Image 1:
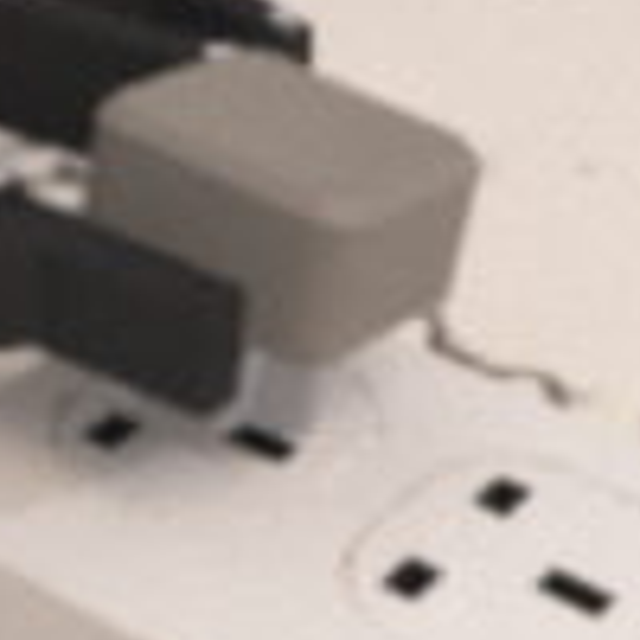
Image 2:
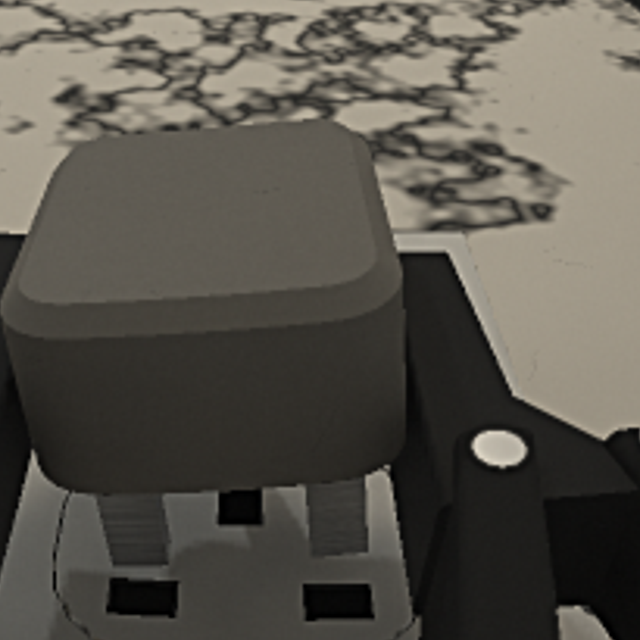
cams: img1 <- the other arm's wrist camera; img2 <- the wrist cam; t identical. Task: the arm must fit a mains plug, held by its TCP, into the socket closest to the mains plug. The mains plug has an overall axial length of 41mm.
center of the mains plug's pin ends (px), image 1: (238, 400)
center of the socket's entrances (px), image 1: (217, 421)
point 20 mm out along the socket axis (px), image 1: (224, 298)
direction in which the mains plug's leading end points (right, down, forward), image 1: [-0.15, 0.87, 0.47]
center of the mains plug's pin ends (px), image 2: (241, 497)
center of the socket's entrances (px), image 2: (240, 541)
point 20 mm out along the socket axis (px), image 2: (249, 425)
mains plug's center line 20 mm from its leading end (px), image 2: (223, 369)
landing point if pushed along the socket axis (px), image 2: (239, 523)
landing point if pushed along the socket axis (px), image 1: (236, 429)

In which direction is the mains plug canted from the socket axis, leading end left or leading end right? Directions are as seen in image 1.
left

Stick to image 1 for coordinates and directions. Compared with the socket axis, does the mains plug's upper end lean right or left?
right

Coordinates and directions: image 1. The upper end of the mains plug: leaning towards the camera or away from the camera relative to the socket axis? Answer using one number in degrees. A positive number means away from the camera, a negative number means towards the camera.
5

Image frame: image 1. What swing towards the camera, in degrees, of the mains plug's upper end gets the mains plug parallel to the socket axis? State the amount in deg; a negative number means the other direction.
5

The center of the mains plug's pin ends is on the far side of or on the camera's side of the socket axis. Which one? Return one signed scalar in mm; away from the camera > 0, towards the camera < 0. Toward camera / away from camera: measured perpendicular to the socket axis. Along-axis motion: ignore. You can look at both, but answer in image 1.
-2

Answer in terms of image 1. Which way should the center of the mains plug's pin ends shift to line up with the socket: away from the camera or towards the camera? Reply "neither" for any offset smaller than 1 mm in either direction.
away

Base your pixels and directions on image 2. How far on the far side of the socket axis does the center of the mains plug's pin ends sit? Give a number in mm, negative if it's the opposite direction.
3

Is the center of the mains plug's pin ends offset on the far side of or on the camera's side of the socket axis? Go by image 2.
far side
